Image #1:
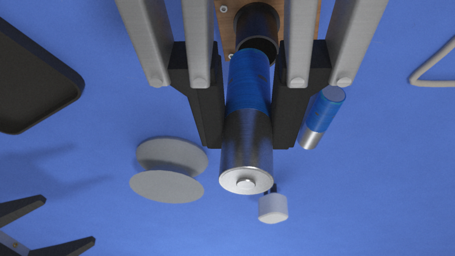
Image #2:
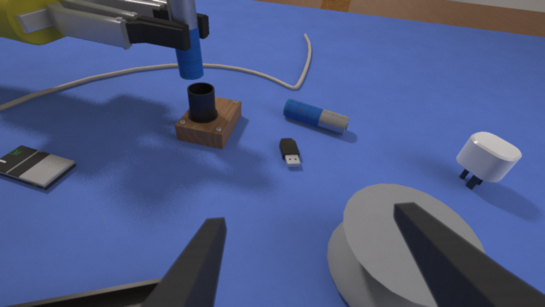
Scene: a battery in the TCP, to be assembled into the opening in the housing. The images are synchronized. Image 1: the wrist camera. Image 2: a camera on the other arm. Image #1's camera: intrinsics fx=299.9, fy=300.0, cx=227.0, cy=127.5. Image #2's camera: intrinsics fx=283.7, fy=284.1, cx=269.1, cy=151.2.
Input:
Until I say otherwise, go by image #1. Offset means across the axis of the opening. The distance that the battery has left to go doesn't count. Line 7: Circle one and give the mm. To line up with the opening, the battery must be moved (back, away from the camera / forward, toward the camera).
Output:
Back, away from the camera, 5.3 mm
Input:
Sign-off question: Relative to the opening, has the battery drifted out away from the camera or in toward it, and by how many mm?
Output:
In toward the camera, 5.3 mm
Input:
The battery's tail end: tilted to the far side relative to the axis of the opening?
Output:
no
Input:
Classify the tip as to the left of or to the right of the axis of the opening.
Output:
left
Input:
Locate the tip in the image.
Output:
[249, 64]
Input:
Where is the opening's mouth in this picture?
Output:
[257, 54]
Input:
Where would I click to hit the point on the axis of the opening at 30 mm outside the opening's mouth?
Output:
[257, 92]
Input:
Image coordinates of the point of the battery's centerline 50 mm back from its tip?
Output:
[247, 140]
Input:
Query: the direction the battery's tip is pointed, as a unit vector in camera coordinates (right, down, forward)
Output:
[0.06, -0.77, 0.63]
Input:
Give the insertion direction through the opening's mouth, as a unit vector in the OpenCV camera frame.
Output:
[0.05, -0.80, 0.60]
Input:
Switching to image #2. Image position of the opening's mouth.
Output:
[200, 88]
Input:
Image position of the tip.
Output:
[192, 74]
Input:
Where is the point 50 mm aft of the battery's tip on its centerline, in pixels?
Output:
[182, 14]
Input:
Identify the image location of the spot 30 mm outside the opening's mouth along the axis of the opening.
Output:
[198, 57]
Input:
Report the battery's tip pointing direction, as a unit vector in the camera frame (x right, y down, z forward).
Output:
[-0.04, 0.75, 0.66]
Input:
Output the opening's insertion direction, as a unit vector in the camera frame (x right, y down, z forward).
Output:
[-0.08, 0.75, 0.65]
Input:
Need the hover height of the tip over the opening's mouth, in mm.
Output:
14.6 mm
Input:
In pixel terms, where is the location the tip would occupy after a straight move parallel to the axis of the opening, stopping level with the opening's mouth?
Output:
[193, 89]
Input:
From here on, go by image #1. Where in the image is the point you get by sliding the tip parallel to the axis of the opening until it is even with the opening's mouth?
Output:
[249, 46]
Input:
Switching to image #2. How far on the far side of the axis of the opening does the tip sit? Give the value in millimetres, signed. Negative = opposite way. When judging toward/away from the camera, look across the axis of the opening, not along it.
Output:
-1.1
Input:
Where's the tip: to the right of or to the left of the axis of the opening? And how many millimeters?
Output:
left, 6.7 mm
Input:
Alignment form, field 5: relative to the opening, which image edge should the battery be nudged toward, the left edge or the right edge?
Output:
Right edge
